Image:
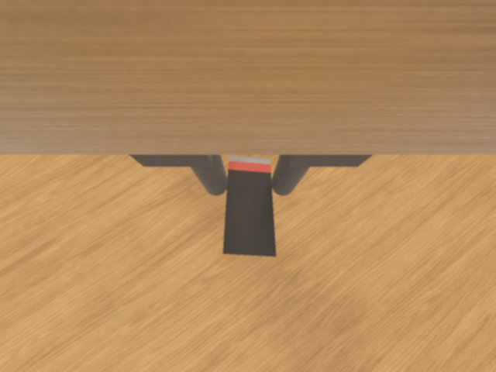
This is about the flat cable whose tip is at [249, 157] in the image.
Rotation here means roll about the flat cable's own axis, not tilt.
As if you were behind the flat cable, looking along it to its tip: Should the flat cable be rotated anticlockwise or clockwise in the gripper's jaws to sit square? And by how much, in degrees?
7° anticlockwise

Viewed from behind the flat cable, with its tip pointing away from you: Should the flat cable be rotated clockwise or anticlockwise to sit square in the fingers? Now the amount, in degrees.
7° anticlockwise
